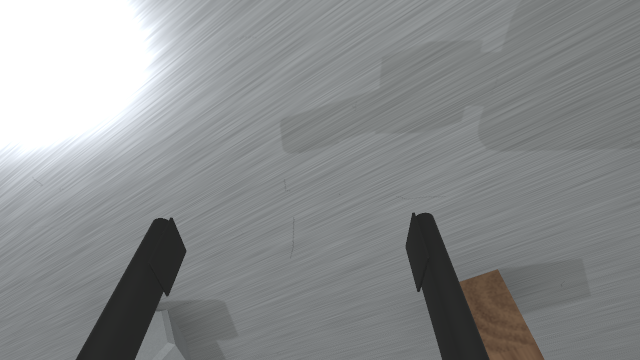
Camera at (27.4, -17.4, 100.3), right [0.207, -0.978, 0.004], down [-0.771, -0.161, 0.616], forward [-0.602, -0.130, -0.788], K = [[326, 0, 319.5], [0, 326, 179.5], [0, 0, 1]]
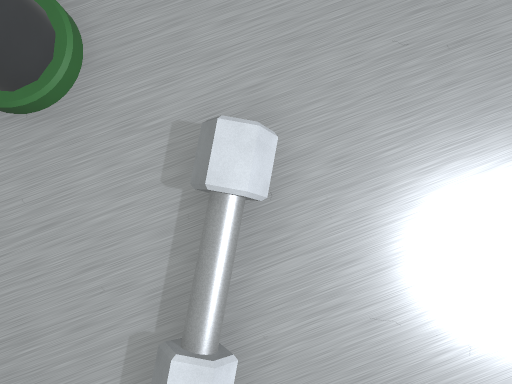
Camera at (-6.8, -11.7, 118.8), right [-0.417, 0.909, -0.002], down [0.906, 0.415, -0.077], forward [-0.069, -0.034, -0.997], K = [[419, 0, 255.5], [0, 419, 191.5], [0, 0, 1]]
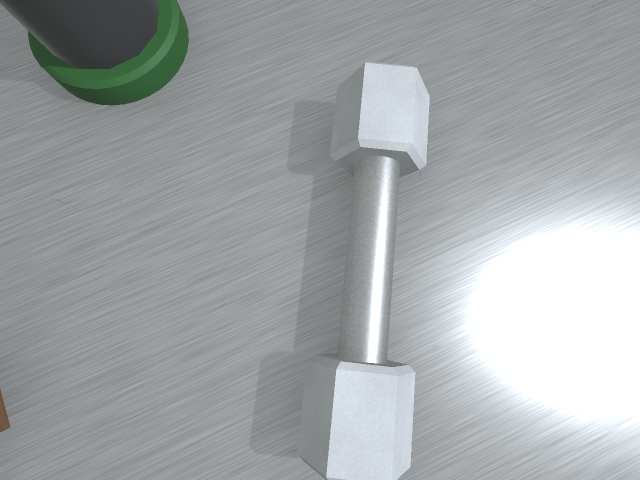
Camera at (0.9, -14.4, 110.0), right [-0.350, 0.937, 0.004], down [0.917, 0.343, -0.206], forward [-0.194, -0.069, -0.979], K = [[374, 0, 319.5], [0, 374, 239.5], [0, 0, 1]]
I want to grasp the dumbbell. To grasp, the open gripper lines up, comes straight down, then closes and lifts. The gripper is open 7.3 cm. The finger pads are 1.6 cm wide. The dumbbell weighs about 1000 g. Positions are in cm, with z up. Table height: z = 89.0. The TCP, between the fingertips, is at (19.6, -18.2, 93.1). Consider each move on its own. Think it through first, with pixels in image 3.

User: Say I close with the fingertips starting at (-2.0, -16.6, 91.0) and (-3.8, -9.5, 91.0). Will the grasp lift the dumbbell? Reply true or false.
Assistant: Open fingertips: (298, 249) and (439, 264)
Their height above the table: 2.0 cm
Way in: clear.
The fingers overlap it by 1.5 cm from their tips.
Width at the pads: 2.3 cm
Once gripped, the pads press on it head-on.
Weight: about 1000 g
Center of mass: (369, 257), 0.1 cm horizontally from the middle of where it's gripped
The pads can hold that.
Answer: true

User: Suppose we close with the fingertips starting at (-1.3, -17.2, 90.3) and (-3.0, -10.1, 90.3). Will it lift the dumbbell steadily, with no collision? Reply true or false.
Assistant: Open fingertips: (283, 260) and (420, 277)
Their height above the table: 1.3 cm
Way in: clear.
The fingers overlap it by 2.1 cm from their tips.
Width at the pads: 2.3 cm
Once gripped, the pads press on it head-on.
Weight: about 1000 g
Center of mass: (369, 257), 0.6 cm horizontally from the middle of where it's gripped
The pads can hold that.
Answer: true

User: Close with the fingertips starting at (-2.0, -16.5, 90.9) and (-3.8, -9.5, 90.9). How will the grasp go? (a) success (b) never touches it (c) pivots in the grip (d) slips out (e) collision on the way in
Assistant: Open fingertips: (298, 250) and (439, 266)
Their height above the table: 1.9 cm
Way in: clear.
The fingers overlap it by 1.6 cm from their tips.
Width at the pads: 2.3 cm
Once gripped, the pads press on it head-on.
Weight: about 1000 g
Center of mass: (369, 257), 0.0 cm horizontally from the middle of where it's gripped
The pads can hold that.
Answer: a

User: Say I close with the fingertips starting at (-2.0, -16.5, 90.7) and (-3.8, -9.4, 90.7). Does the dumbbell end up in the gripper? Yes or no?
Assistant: Open fingertips: (299, 251) and (438, 266)
Their height above the table: 1.7 cm
Way in: clear.
The fingers overlap it by 1.8 cm from their tips.
Width at the pads: 2.3 cm
Once gripped, the pads press on it head-on.
Weight: about 1000 g
Center of mass: (369, 257), 0.0 cm horizontally from the middle of where it's gripped
The pads can hold that.
Answer: Yes

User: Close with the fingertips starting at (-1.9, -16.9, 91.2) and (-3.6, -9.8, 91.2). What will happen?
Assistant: Open fingertips: (290, 247) and (432, 265)
Their height above the table: 2.2 cm
Way in: clear.
The fingers overlap it by 1.3 cm from their tips.
Width at the pads: 2.4 cm
Once gripped, the pads press on it head-on.
Weight: about 1000 g
Center of mass: (369, 257), 0.0 cm horizontally from the middle of where it's gripped
The pads can hold that.
Answer: It's held firmly, and lifts cleanly.
